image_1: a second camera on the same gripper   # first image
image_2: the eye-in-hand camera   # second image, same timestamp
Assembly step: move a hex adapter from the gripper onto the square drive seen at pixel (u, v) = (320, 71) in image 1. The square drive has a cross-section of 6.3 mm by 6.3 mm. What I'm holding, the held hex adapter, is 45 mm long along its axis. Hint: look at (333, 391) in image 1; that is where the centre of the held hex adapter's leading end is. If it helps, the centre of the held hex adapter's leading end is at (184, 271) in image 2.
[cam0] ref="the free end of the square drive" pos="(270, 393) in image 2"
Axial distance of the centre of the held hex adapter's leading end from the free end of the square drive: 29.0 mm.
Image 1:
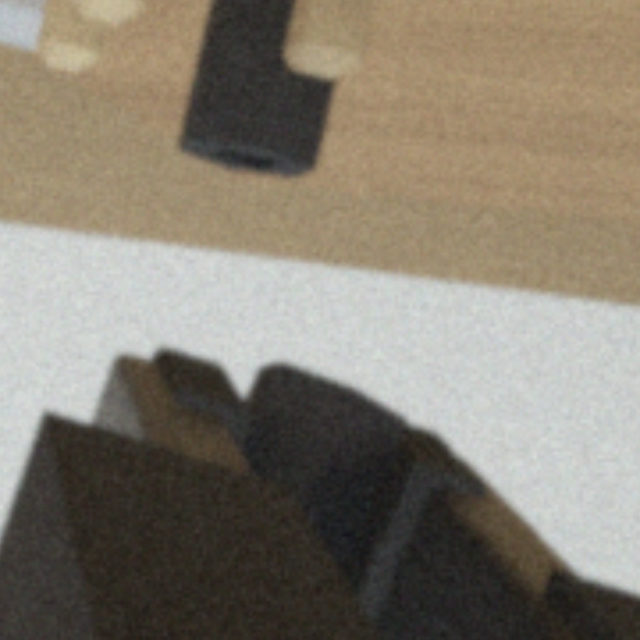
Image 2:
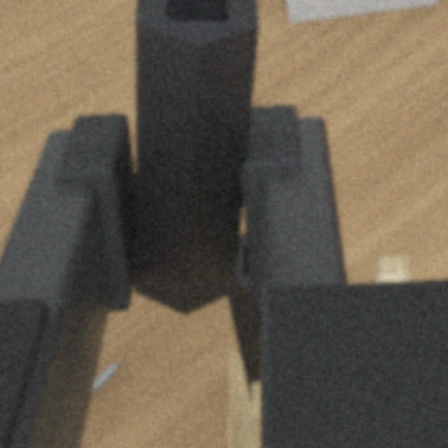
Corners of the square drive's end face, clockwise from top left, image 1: (286, 69), (302, 59), (355, 72), (338, 82)
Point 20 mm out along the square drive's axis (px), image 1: (272, 278)
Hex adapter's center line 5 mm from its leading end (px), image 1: (312, 438)
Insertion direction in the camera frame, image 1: [0.22, -0.97, -0.03]
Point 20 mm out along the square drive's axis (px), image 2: (253, 311)
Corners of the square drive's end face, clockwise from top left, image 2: (253, 380), (286, 377), (287, 406), (254, 409)
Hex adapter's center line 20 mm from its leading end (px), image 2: (189, 167)
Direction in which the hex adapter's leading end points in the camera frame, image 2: [-0.07, 0.77, 0.64]
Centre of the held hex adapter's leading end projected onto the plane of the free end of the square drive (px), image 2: (216, 394)
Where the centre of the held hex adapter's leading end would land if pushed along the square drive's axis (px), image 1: (403, 93)
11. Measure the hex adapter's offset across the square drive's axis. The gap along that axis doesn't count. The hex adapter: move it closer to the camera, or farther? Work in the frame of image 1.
Closer
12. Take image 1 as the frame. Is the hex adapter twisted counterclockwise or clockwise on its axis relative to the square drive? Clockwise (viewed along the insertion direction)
Counterclockwise
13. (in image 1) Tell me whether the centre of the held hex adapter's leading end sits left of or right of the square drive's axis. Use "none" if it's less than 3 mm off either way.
Right
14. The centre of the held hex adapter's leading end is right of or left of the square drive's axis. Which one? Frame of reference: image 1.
Right
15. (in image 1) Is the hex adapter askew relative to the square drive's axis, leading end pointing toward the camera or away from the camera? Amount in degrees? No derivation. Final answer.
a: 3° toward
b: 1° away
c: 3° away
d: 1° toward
c
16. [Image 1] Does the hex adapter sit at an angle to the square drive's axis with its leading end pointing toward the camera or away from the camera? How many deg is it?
Away, 3°
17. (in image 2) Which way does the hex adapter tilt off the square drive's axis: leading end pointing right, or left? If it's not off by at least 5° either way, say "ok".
Left
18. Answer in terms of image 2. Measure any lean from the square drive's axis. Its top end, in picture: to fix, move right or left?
left
